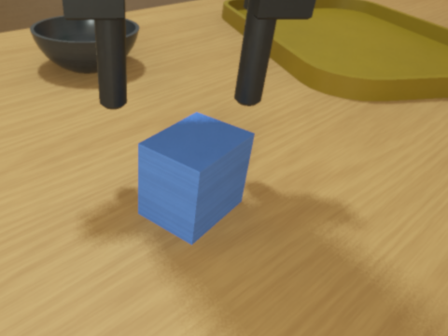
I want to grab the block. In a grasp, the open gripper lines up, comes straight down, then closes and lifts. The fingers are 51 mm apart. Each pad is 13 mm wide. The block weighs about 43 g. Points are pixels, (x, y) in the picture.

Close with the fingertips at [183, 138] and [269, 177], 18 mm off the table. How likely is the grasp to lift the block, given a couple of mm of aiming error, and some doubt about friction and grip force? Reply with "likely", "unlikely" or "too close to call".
too close to call
